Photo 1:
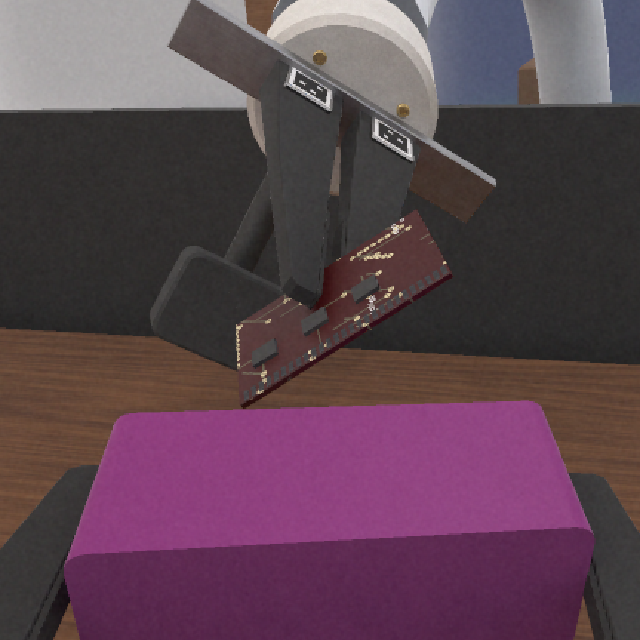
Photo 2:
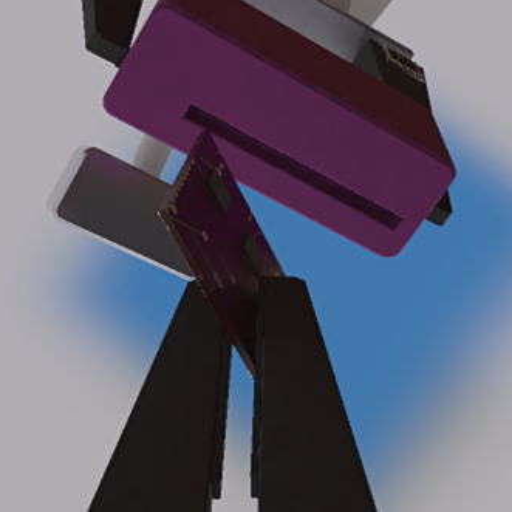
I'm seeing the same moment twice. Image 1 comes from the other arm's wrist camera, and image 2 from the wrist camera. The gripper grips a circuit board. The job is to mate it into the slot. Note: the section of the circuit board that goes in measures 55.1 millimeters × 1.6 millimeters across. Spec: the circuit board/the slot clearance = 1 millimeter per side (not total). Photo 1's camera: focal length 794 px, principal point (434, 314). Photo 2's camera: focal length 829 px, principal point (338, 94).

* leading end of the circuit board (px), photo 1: (345, 341)
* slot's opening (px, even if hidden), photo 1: (368, 445)
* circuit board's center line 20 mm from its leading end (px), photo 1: (334, 297)
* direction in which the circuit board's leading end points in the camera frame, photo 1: [0.23, 0.50, -0.84]
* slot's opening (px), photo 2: (297, 169)
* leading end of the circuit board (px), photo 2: (267, 247)
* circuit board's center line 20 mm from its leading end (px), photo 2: (254, 302)
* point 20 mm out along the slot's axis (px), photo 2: (298, 212)
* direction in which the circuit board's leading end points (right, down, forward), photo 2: [0.03, -0.31, 0.95]
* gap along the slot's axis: 28 mm
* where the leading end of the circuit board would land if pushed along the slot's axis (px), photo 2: (269, 184)
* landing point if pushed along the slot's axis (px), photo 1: (350, 419)
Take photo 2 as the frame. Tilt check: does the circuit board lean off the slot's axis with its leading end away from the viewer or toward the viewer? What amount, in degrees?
3.1° away
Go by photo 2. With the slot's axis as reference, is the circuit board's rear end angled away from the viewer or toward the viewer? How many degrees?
3.1° toward
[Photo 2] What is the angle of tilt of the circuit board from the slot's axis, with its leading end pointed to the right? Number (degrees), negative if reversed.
5.4
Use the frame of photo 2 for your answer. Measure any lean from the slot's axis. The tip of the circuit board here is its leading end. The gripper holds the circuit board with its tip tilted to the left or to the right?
The tip is tilted to the right.
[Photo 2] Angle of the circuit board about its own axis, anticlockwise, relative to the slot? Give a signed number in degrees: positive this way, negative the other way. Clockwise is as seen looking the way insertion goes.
-33.2
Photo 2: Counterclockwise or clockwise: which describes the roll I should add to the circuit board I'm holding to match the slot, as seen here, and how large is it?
Counterclockwise, 33.2°.
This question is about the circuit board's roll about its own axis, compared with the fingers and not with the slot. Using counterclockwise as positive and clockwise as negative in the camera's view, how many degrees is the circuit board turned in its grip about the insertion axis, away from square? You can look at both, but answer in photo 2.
+25.7°
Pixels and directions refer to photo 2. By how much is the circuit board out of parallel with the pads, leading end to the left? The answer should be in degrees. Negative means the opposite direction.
-5.4
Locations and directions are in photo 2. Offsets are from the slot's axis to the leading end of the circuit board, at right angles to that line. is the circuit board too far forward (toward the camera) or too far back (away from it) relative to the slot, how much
too far back, 4 mm
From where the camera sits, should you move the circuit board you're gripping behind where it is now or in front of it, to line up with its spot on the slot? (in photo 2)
In front
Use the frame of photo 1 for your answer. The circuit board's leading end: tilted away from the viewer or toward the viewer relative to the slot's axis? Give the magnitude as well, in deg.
0.5° away
